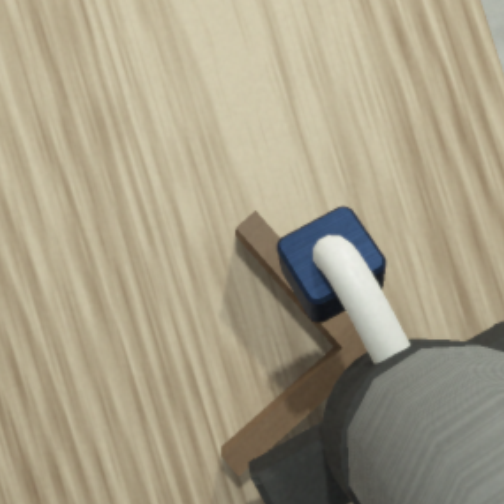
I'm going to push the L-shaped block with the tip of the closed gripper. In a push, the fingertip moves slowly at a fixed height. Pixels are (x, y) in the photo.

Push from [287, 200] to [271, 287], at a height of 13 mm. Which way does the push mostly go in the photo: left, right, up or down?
down

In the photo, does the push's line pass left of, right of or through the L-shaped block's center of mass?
Left of it

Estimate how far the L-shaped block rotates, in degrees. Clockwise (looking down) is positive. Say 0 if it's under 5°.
-21
